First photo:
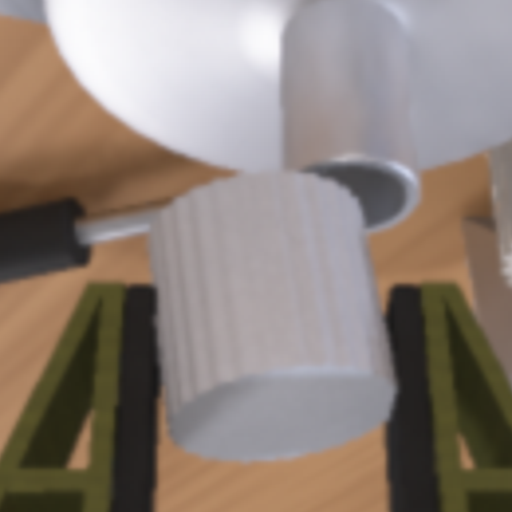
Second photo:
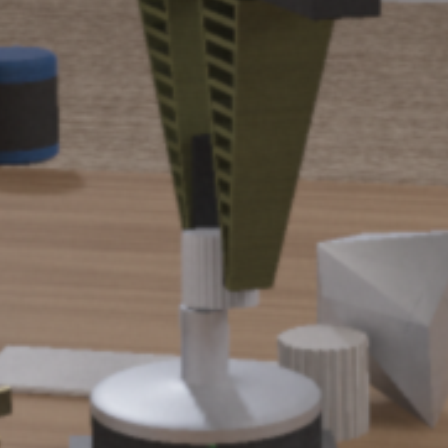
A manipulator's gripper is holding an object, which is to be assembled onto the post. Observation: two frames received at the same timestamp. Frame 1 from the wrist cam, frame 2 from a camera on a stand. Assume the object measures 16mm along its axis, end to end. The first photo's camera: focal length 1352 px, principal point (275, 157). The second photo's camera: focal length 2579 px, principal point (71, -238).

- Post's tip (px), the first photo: (351, 199)
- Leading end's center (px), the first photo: (255, 230)
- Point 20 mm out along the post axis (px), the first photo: (363, 431)
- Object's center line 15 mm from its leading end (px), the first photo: (282, 405)
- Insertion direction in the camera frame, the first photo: [-0.01, -0.80, 0.59]
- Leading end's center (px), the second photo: (220, 304)
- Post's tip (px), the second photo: (203, 305)
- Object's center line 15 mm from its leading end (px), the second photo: (219, 236)
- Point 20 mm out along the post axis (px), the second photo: (202, 218)
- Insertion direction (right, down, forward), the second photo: [0.02, 1.00, 0.06]
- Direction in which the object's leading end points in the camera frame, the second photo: [0.01, 1.00, -0.08]
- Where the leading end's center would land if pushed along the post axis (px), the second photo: (220, 313)
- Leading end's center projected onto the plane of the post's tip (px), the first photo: (255, 208)

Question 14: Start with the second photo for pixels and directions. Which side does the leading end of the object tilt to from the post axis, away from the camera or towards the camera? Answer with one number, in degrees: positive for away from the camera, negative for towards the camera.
-8

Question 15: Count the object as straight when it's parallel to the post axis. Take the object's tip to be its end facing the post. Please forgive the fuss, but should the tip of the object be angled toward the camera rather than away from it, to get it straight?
No

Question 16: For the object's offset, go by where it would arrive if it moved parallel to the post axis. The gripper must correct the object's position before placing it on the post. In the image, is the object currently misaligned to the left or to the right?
To the right

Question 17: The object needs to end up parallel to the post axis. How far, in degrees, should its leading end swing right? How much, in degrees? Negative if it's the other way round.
0

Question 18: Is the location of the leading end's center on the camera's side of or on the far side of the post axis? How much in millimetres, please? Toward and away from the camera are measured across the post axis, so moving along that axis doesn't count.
Camera's side, 6.7 mm

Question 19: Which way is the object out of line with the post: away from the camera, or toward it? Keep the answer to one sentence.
It is out of line toward the camera.

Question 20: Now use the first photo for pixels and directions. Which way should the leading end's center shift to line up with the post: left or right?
Right

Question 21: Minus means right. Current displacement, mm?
7.7 mm

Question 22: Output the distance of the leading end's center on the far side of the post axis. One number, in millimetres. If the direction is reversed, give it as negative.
0.9

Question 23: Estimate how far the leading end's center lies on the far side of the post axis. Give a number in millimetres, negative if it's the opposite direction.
0.9
